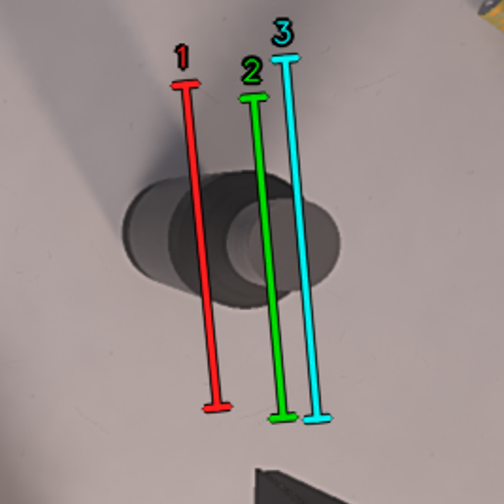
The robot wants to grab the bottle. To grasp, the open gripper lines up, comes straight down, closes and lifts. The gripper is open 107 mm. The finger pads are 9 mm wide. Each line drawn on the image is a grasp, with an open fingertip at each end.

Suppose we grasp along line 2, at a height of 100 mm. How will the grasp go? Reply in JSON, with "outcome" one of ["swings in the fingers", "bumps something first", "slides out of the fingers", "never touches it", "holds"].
{"outcome": "holds"}
